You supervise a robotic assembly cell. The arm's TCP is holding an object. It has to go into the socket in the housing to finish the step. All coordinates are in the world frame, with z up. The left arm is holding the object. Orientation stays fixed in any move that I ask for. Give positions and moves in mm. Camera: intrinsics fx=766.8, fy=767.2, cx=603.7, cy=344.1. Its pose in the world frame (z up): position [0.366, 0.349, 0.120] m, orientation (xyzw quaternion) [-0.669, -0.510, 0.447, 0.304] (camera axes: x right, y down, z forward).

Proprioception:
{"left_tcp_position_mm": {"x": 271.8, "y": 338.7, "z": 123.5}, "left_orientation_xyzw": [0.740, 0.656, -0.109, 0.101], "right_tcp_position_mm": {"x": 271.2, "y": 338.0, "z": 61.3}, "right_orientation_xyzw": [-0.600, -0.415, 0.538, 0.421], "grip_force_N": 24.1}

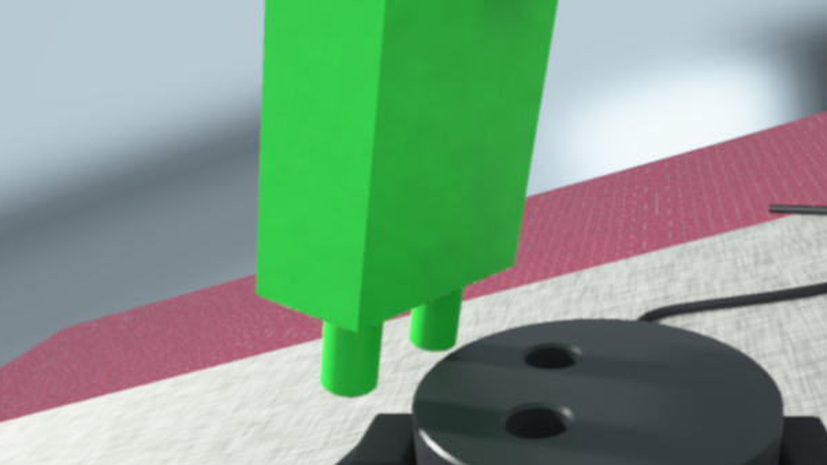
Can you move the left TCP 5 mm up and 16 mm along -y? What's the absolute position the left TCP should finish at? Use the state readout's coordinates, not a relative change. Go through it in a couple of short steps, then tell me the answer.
Now at {"x": 271.8, "y": 338.7, "z": 123.5}
Move by {"x": 0.0, "y": -16.0, "z": 5.0}
x: 271.8 + 0.0 = 271.8
y: 338.7 - 16.0 = 322.7
z: 123.5 + 5.0 = 128.5
Final answer: {"x": 271.8, "y": 322.7, "z": 128.5}
